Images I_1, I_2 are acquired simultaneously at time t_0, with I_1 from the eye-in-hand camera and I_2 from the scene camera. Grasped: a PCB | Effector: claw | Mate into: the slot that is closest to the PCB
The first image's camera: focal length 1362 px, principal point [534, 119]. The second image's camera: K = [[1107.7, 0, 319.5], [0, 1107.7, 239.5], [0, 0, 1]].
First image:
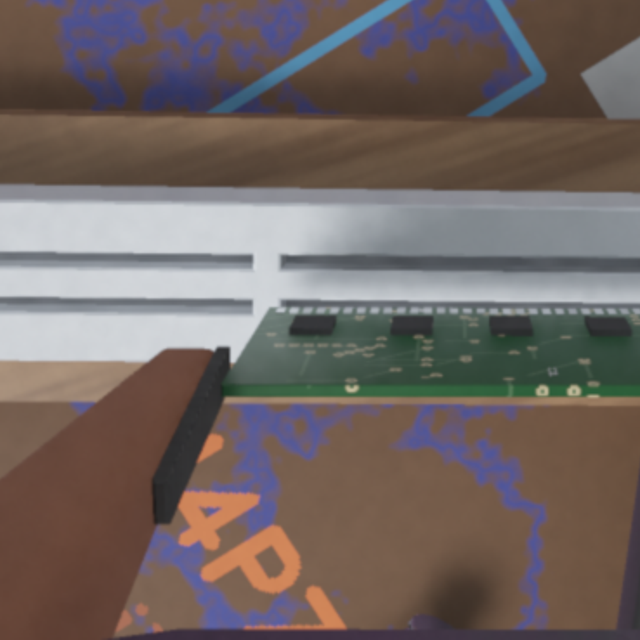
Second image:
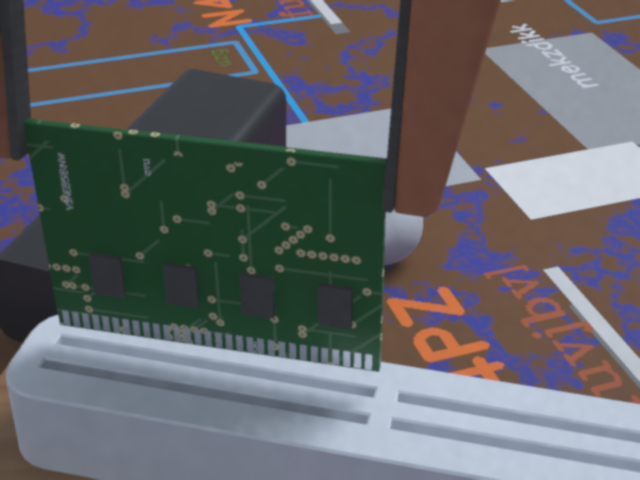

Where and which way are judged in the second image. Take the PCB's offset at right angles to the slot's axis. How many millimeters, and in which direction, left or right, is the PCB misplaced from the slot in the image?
1 mm, right
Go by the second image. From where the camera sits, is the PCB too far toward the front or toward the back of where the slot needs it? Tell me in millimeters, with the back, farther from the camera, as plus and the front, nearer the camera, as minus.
-1 mm
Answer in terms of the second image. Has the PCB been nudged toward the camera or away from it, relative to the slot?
Toward it
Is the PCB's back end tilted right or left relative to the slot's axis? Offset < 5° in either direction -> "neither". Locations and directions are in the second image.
neither
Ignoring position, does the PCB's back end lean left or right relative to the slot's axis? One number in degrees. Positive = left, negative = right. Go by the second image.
1
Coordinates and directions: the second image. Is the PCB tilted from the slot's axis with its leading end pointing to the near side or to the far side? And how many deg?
0°
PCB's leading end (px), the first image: [472, 313]
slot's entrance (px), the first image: [480, 309]
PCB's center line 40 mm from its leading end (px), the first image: [477, 382]
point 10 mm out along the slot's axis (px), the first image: [479, 323]
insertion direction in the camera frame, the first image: [-0.04, -0.07, 1.00]
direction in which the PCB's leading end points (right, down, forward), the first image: [-0.06, -0.07, 1.00]
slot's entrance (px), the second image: [212, 364]
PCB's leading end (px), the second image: [216, 346]
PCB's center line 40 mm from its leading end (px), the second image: [201, 160]
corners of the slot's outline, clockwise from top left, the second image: [62, 334], [374, 387], [371, 396], [57, 342]
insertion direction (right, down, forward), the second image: [-0.02, 0.82, 0.58]
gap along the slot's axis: 5 mm
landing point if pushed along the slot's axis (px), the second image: [217, 367]
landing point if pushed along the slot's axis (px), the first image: [472, 305]
